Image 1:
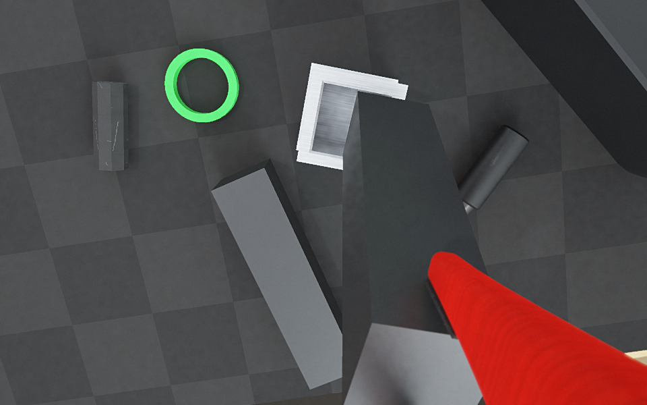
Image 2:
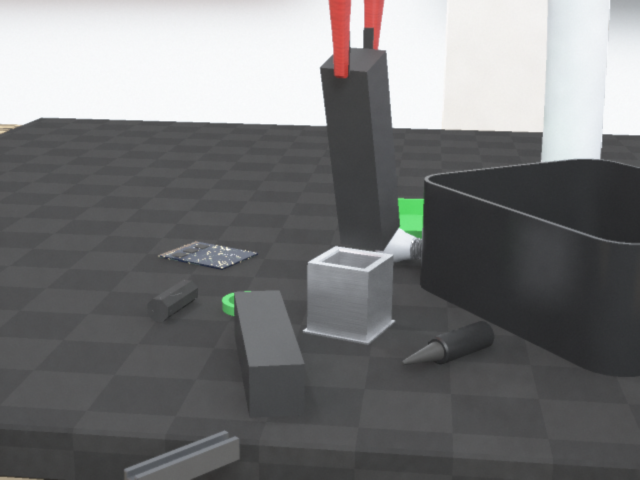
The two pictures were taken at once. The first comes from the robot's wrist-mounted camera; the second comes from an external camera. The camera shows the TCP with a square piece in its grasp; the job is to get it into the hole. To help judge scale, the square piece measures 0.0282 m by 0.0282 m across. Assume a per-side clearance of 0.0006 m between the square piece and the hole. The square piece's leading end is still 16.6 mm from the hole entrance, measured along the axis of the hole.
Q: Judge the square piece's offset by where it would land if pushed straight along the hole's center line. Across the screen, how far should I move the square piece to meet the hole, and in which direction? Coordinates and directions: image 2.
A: 11.7 mm to the left
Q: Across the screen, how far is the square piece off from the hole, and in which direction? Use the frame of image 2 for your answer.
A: 11.7 mm to the right
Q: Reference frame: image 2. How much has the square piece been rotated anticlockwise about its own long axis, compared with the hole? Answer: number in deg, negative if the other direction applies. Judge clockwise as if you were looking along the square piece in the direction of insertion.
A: 0
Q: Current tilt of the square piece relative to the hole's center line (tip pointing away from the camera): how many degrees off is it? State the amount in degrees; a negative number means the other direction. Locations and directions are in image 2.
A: 19
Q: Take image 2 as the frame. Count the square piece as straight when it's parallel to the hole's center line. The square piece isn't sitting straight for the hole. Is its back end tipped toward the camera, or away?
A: Toward
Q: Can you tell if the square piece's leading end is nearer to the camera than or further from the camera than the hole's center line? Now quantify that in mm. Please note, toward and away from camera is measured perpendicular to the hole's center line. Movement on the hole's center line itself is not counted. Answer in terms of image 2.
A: nearer, 3.6 mm
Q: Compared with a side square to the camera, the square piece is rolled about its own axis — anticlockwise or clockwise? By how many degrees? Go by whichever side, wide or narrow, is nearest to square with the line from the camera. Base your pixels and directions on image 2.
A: clockwise, 26°
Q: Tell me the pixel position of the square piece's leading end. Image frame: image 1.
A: (384, 130)
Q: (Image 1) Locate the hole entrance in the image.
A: (351, 123)
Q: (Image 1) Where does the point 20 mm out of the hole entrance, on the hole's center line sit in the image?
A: (354, 128)
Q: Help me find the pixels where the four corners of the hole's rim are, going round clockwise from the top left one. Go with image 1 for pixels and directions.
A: (324, 82), (392, 96), (377, 163), (311, 151)
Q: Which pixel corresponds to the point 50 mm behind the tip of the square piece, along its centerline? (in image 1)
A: (394, 199)
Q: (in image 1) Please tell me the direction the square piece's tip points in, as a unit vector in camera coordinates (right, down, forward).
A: [0.03, -0.56, 0.83]
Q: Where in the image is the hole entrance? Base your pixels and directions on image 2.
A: (351, 258)
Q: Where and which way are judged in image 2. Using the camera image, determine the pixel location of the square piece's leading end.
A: (370, 235)
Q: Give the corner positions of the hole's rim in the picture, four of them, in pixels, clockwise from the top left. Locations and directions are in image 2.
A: (319, 261), (339, 249), (382, 255), (363, 268)
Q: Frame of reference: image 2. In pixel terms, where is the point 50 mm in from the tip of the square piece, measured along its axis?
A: (363, 165)
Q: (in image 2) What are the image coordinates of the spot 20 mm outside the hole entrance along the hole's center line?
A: (352, 227)
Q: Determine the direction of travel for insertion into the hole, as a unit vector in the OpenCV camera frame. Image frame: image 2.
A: [-0.01, 0.96, 0.27]
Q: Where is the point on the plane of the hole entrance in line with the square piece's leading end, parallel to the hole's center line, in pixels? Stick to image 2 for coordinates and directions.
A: (370, 260)
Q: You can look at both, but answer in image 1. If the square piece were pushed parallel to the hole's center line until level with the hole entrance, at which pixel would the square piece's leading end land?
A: (379, 126)
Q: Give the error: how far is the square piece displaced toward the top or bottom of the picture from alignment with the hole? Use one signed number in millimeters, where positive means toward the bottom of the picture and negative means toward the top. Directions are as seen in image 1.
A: +1.0 mm
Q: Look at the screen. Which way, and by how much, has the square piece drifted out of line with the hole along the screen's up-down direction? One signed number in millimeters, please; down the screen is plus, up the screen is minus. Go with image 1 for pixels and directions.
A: +1.0 mm
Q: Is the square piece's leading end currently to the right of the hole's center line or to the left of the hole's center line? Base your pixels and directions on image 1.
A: right
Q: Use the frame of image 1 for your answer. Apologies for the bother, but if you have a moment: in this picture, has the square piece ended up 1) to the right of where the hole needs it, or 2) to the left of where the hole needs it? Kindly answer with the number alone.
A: 1
